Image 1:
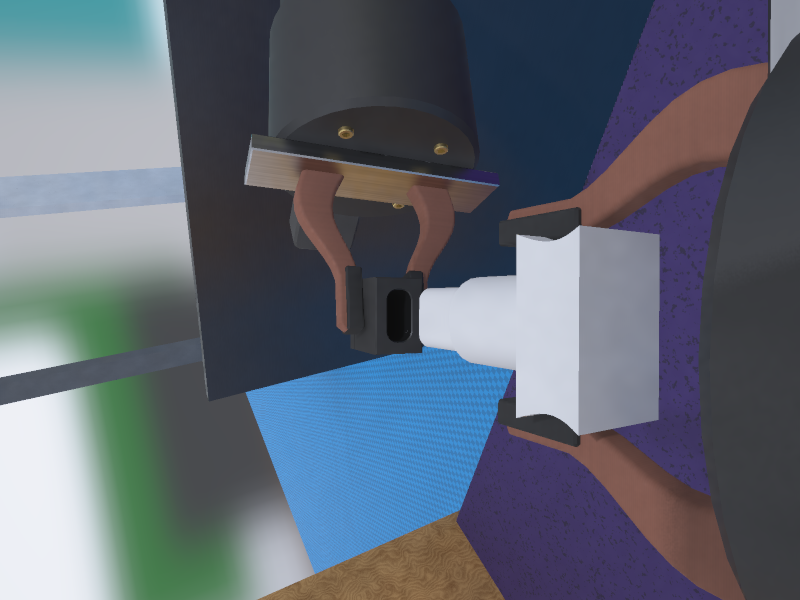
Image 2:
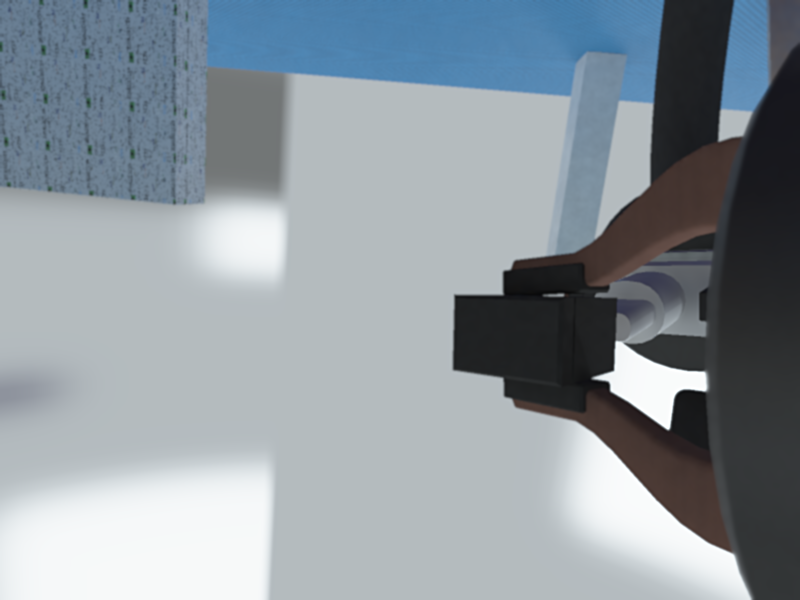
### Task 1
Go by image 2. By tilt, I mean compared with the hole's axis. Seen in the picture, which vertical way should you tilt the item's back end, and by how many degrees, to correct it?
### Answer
Down, 9°

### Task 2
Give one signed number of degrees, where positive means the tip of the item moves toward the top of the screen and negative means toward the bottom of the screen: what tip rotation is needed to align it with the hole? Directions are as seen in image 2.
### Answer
9

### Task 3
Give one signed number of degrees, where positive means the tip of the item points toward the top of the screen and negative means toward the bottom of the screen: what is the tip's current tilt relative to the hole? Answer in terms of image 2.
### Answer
-9
